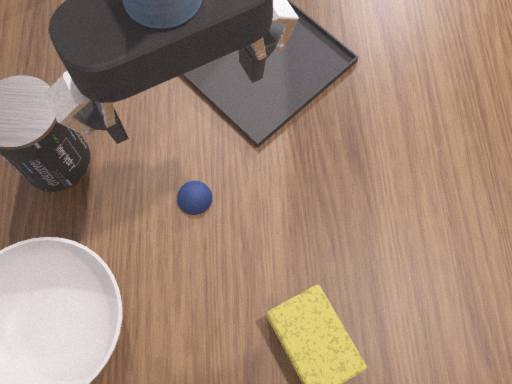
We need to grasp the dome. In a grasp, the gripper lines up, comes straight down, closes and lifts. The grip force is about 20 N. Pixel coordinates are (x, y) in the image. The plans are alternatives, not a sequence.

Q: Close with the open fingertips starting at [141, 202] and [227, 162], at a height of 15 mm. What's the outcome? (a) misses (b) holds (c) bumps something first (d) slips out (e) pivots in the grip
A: d

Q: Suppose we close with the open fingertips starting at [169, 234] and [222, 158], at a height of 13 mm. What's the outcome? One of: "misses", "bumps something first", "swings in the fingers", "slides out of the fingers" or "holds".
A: slides out of the fingers
